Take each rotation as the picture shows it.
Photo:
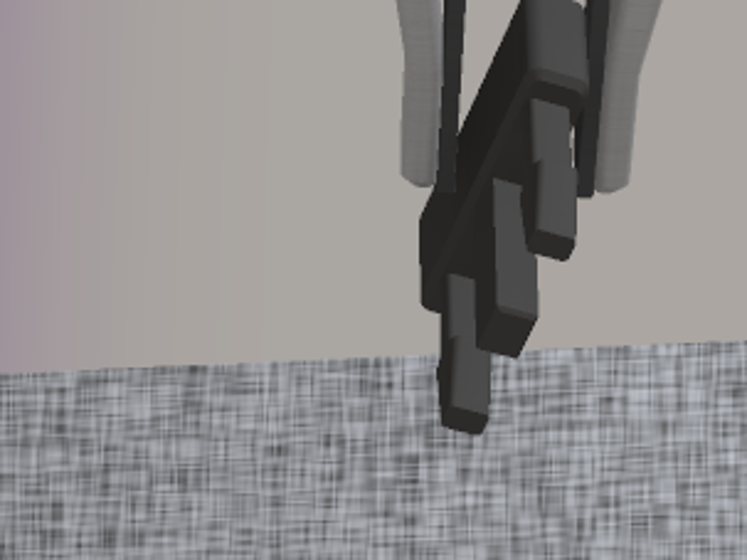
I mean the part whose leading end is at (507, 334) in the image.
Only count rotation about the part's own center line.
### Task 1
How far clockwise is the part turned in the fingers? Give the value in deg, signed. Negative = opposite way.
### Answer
17
